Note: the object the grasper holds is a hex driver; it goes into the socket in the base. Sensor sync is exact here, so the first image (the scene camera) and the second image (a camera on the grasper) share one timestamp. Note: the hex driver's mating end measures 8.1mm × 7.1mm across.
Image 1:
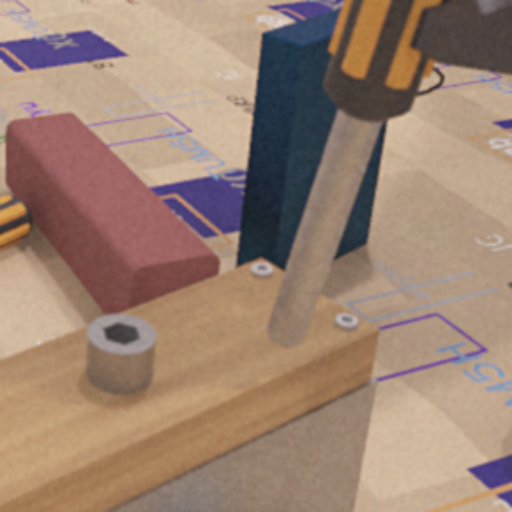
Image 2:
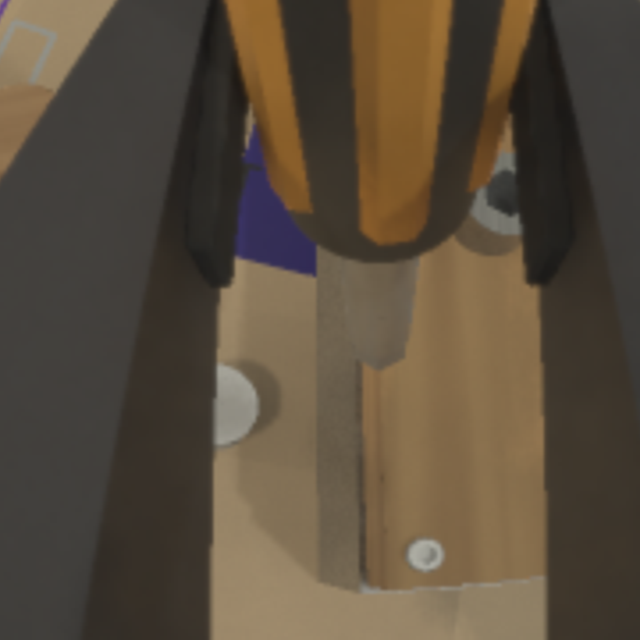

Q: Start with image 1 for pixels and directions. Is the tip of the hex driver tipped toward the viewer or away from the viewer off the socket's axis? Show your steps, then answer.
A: If it were straight, the hex driver would be seen about 57° from end-on
It's seen about 49° from end-on
Its top leans 57 - 49 = 8° toward the viewer, so its tip points away from the viewer
=> Away
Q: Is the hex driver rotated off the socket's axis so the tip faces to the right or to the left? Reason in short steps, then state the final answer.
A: Tip at (283, 337)
50 mm back along its center line: (348, 148)
If it were straight, that would be at (313, 125)
The difference has a component of 34.9 px to the right
At about 5.36 px/mm, that's 34.9 / 5.36 = 6.5 mm
Its top leans asin(6.5 / 50) = 7° that way, so its tip points to the left
=> Left
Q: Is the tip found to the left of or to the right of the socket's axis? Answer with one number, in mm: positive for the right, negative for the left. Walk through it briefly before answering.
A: Tip at (283, 337), socket at (121, 333)
Gap along the axis ≈ 2.4 mm
Pushed straight in, it lands at (282, 346)
Its miss has a component of 161.6 px to the right
Scale that way ≈ 4.68 px/mm
Offset = 161.6 / 4.68 = 34.5 mm
=> 34.5
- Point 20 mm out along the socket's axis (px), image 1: (126, 255)
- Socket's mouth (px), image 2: (508, 192)
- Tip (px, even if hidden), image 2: (379, 345)
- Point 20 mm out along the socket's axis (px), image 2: (550, 139)
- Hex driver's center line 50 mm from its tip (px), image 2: (379, 225)
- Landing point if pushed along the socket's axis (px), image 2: (376, 349)
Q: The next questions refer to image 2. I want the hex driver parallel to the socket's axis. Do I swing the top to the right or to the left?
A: Right
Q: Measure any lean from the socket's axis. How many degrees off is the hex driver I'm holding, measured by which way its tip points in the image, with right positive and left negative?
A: 11°
